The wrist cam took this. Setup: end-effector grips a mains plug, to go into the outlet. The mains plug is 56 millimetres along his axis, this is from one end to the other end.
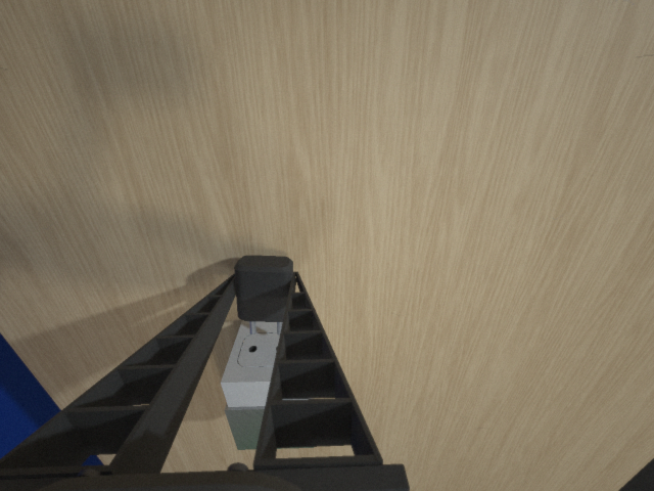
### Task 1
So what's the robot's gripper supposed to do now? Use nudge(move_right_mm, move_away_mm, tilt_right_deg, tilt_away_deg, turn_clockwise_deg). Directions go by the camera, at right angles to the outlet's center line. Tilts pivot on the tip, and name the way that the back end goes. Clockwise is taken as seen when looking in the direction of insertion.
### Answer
nudge(-1.9, -6.8, -7, -6, 0)

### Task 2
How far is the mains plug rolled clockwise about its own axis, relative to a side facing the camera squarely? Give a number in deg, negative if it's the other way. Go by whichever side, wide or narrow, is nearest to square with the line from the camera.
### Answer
10.8

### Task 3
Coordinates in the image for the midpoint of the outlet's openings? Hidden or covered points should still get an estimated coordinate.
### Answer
(266, 348)

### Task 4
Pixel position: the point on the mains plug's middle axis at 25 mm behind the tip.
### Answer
(265, 303)

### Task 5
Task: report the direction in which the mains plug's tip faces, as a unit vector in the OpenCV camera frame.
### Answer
[-0.05, 0.93, 0.35]

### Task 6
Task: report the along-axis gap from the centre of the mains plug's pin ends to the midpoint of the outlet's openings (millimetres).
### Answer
7 mm

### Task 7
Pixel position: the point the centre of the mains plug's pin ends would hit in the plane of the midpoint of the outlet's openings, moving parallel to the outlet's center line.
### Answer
(267, 340)

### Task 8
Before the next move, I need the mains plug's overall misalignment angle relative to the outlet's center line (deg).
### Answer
8.7°
